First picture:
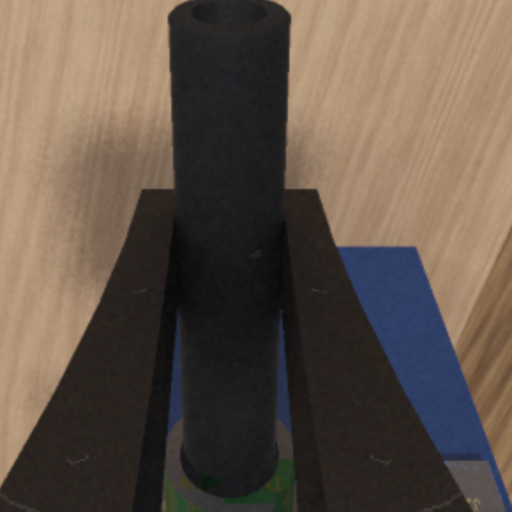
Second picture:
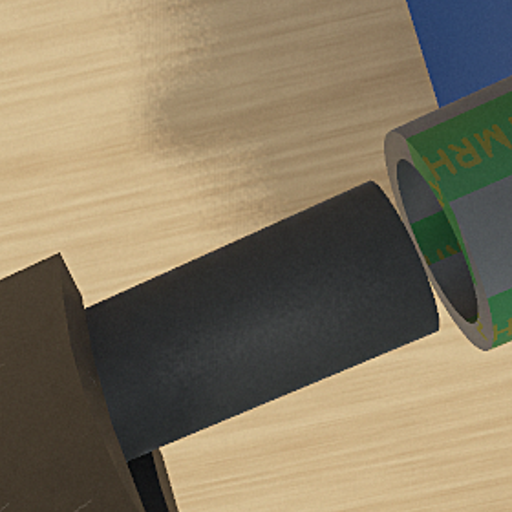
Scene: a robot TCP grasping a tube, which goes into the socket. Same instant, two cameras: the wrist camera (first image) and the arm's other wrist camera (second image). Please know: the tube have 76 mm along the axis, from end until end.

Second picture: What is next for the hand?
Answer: It's lined up and straight, so guide it straight in.
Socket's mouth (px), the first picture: (229, 452)
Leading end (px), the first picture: (229, 439)
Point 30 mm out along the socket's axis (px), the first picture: (229, 315)
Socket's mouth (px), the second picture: (435, 241)
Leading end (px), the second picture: (402, 256)
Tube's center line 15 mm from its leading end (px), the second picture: (254, 320)
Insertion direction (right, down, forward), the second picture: [0.90, -0.40, -0.17]
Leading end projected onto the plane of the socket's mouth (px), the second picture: (435, 241)
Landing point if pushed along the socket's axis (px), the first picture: (229, 452)
